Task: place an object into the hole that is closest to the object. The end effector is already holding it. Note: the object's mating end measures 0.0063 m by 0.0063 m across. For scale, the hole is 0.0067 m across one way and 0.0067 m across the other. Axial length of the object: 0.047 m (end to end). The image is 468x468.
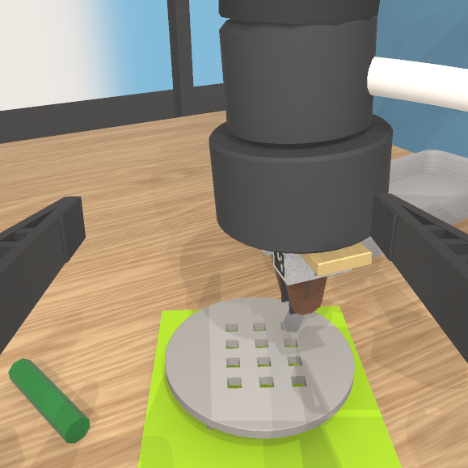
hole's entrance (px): (287, 326)
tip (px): (289, 327)
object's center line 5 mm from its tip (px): (293, 320)
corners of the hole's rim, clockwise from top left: (280, 322), (292, 322), (294, 329), (281, 330)
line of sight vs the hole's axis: 51°
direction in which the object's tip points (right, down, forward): [-0.25, 0.84, 0.47]
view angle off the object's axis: 53°
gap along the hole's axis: 2.3 mm
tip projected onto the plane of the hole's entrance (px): (289, 331)
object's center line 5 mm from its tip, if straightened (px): (290, 320)
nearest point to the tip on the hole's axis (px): (287, 322)
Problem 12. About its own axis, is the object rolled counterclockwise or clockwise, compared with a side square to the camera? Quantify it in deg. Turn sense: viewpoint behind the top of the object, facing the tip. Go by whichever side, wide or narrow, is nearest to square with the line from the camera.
Can't tell exactly from this view: somewhere between 27° counterclockwise and 59° counterclockwise. I'd look again from closer, or from another side.
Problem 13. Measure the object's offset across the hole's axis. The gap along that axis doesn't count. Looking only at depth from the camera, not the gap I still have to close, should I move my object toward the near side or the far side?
Toward the far side.
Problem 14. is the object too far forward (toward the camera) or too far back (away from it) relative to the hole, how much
too far forward, 4.0 mm
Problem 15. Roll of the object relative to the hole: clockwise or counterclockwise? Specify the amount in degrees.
Can't tell exactly from this view: probably between 18° clockwise and 14° counterclockwise. I'd look again from closer, or from another side.
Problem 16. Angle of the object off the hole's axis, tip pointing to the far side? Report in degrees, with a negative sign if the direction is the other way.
0
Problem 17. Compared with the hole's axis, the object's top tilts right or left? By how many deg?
right, 17°
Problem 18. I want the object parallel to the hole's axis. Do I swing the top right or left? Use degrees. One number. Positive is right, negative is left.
-17
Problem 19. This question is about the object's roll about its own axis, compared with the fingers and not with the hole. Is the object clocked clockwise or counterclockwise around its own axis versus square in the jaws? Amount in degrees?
Unclear from this view: somewhere between 21° clockwise and 11° counterclockwise. I'd look again from closer, or from another side.
